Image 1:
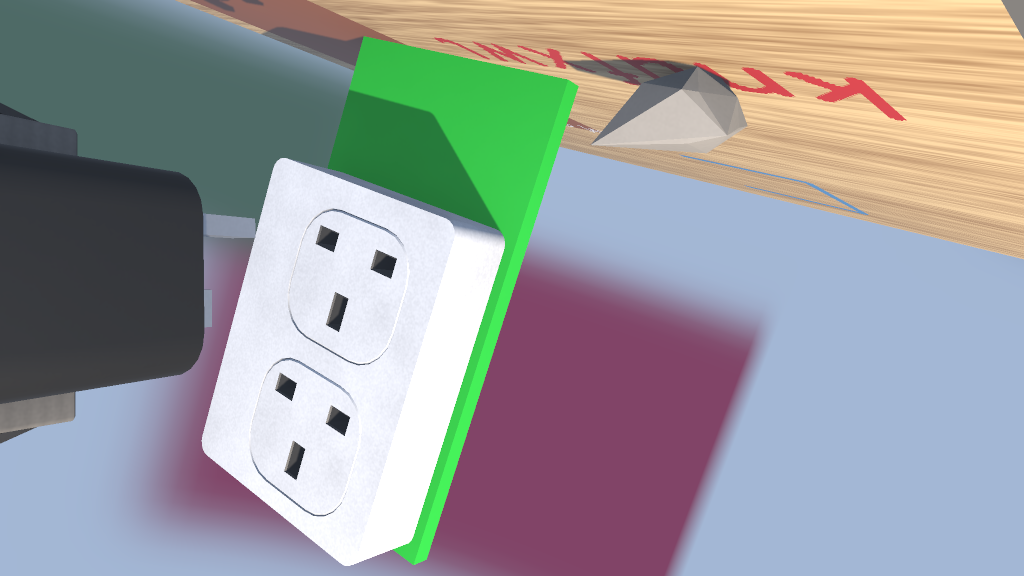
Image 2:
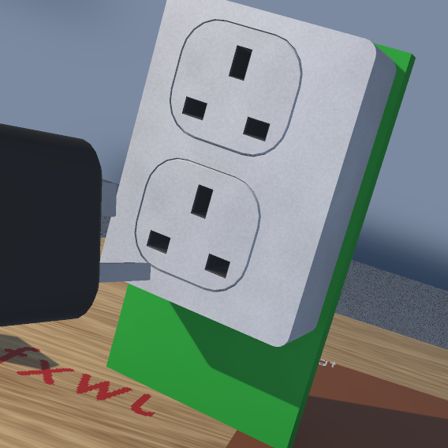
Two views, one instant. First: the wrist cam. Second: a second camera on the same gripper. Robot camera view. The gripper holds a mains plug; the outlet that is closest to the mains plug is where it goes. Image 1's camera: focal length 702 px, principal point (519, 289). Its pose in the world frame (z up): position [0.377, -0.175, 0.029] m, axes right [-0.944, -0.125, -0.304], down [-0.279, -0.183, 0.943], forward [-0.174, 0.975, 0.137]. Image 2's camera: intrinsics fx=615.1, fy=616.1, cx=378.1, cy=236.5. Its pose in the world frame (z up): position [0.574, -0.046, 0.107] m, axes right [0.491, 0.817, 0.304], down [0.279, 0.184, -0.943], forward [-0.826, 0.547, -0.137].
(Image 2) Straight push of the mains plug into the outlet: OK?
No. Swing the mains plug's back end 4° down in the image and 10° toward the camera, pivoting on its tip. Turn it 19° clockwise, as seen from its back end. Shift the mains plug 2 mm away from the camera. Then guide it straight in.
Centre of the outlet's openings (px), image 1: (344, 285)
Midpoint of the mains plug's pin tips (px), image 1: (206, 273)
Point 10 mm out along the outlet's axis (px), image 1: (315, 283)
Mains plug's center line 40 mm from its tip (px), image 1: (14, 273)
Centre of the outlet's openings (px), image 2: (195, 224)
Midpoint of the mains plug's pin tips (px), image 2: (111, 231)
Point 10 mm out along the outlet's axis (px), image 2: (176, 225)
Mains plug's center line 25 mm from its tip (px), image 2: (11, 227)
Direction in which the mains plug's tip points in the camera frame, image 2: [0.45, 0.02, 0.89]
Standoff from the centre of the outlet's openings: 39 mm
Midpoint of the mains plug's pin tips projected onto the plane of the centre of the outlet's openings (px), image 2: (200, 226)
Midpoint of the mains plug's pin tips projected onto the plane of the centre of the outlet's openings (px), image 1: (340, 283)
